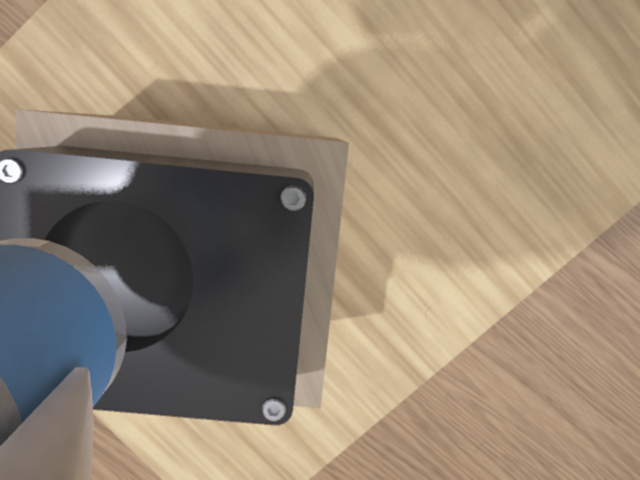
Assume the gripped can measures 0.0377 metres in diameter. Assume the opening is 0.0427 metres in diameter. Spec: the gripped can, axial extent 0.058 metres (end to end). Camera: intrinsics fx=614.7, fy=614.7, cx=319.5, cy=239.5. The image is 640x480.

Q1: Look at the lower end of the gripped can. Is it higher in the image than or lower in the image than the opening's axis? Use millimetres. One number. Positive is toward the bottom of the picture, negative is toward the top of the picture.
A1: -0.6

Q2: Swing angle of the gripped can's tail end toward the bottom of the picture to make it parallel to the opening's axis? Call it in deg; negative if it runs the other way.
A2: 0

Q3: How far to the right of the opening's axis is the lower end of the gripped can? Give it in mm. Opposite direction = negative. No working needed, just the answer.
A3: -2.2

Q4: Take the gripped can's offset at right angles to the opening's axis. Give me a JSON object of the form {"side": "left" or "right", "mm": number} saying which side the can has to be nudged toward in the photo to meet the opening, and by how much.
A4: {"side": "right", "mm": 2.2}
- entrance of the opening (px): (115, 278)
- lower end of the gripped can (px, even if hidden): (36, 327)
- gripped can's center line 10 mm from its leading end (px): (12, 344)
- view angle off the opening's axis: 22 degrees
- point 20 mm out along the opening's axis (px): (88, 298)
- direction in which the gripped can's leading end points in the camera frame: [-0.01, -0.19, 0.98]
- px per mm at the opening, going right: 3.7
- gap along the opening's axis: 43.6 mm
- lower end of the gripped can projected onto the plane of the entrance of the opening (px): (106, 276)
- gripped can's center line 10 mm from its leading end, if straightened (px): (12, 344)
